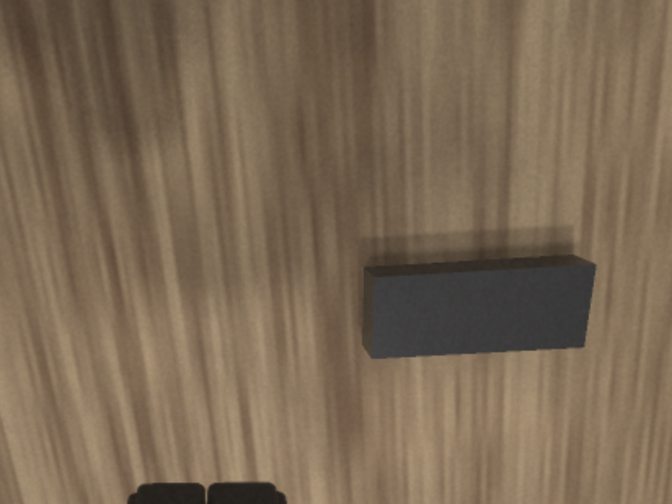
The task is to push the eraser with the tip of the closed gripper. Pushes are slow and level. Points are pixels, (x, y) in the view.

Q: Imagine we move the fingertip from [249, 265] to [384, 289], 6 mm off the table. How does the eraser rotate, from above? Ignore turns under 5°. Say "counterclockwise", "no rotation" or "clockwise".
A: no rotation
